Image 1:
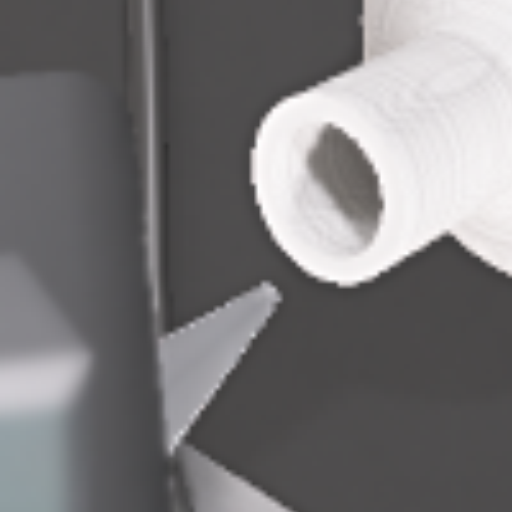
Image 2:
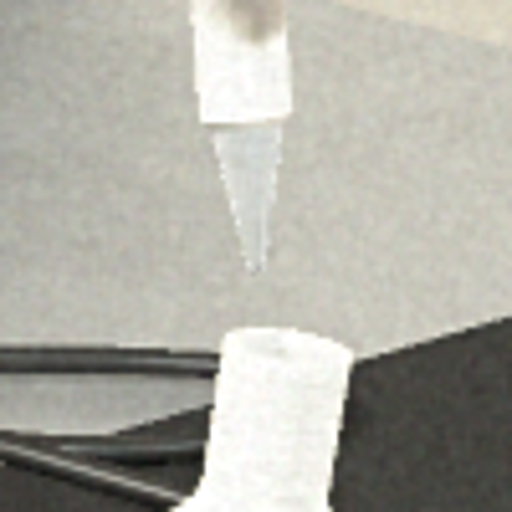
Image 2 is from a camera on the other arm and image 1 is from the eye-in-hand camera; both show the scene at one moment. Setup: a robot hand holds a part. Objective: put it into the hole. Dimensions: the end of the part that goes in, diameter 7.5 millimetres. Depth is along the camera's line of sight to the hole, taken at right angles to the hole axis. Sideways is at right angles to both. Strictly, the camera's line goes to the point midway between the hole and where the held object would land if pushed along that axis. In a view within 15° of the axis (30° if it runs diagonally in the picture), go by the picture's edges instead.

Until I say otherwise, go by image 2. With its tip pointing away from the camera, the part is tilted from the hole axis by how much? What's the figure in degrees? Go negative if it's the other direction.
-4

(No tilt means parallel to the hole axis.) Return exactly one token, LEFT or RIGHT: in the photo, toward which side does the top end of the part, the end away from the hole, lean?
LEFT

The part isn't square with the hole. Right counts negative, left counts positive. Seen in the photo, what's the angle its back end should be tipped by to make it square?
-13°
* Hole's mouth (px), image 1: [326, 190]
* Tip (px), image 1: [270, 292]
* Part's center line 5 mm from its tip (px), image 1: [221, 336]
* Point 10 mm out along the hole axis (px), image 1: [228, 241]
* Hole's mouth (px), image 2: [288, 347]
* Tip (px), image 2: [256, 271]
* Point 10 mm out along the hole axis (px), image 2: [302, 255]
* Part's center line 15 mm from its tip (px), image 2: [246, 126]
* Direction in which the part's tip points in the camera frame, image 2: [0.10, 0.93, 0.36]
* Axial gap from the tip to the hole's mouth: 7.6 mm
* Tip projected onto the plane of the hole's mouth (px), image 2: [246, 340]
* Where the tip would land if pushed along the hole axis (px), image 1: [342, 252]

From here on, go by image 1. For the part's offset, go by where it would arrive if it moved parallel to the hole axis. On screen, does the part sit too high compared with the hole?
No

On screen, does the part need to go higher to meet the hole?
Yes
